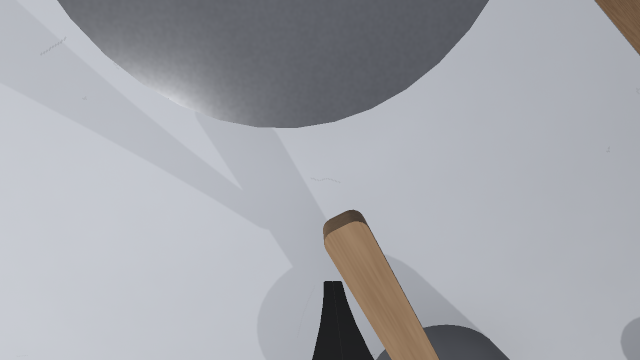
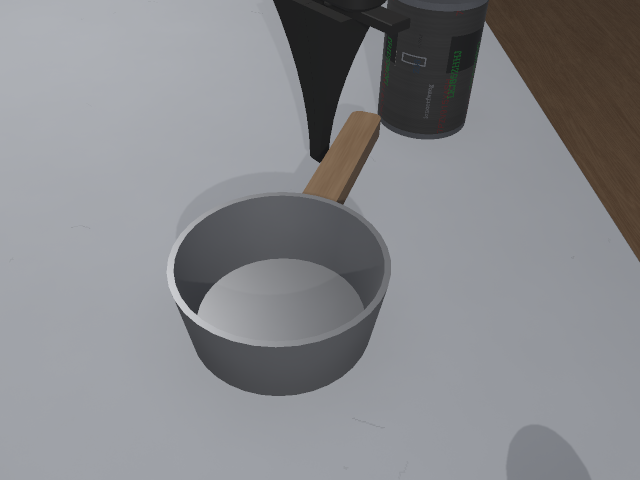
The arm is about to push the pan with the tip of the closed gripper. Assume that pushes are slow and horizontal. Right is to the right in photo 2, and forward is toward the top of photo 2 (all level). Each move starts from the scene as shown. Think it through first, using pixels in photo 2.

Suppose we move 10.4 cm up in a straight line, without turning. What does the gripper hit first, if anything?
Path of the gripper's tip: (319, 158) to (322, 14)
Height above the table: 2.4 cm to 12.8 cm
Nothing is in the way.
Answer: Nothing

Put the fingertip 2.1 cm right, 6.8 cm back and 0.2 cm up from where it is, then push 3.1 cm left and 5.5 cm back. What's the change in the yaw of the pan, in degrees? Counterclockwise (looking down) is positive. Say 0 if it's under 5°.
Center of mass: (287, 287)
Path: (353, 218) to (301, 280)
Looking along the push, its line passes 0.8 cm left of the center of mass.
Pushing on the left turns it clockwise.
Answer: -14

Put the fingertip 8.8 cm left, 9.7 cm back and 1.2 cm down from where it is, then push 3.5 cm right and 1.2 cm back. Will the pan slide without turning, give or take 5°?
Center of mass: (287, 287)
Path: (172, 265) to (228, 280)
The line of the push goes through the center of mass.
That leaves almost no lever to turn it.
Answer: Yes

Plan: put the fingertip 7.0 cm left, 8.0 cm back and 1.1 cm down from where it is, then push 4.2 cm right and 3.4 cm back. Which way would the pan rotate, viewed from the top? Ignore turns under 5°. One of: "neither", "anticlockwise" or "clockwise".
Center of mass: (287, 287)
Path: (205, 245) to (268, 285)
Looking along the push, its line passes 0.1 cm right of the center of mass.
That leaves almost no lever to turn it.
Answer: neither

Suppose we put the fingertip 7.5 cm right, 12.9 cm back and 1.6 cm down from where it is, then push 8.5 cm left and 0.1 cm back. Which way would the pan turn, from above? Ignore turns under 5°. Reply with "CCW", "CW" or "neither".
Center of mass: (287, 287)
Path: (450, 312) to (300, 311)
Looking along the push, its line passes 0.9 cm left of the center of mass.
Pushing on the left turns it clockwise.
Answer: CW
